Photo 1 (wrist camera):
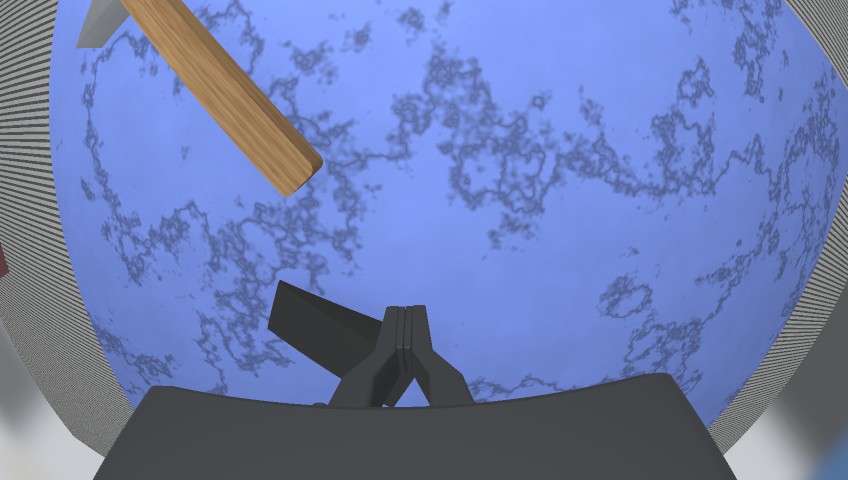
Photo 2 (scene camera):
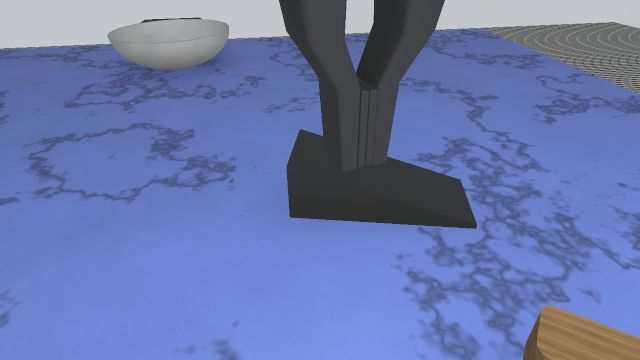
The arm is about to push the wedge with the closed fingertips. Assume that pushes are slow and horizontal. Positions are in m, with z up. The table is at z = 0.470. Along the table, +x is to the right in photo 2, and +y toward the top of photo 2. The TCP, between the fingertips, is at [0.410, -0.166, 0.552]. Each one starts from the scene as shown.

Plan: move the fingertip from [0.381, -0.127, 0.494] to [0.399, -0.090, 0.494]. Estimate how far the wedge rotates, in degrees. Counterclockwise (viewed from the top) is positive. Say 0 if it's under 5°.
-10

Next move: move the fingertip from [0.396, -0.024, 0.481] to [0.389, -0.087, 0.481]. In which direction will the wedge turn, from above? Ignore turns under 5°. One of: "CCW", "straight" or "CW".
CCW

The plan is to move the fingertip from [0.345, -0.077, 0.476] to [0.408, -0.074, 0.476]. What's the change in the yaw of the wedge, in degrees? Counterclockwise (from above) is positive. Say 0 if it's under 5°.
0

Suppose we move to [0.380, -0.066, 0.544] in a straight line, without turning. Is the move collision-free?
Yes.

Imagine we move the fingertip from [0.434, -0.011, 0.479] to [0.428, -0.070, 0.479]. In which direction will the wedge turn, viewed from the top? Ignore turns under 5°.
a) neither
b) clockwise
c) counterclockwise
b

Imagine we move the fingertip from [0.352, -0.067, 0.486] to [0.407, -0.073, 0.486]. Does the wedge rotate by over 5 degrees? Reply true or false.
false

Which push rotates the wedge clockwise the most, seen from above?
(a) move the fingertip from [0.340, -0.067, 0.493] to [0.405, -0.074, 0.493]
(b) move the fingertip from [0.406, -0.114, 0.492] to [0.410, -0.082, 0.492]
(b)

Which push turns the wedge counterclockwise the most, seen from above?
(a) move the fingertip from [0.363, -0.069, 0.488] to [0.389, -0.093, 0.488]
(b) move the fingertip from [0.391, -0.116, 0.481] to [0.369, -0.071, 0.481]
(a)

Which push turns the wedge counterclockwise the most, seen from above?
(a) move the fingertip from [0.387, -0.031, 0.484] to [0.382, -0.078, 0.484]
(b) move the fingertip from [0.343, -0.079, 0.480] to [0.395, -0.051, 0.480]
(a)

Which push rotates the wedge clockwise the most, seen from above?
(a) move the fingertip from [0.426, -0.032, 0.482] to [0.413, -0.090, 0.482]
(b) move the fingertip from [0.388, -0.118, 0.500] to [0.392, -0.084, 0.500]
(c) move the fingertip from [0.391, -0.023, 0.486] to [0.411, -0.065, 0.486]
(b)
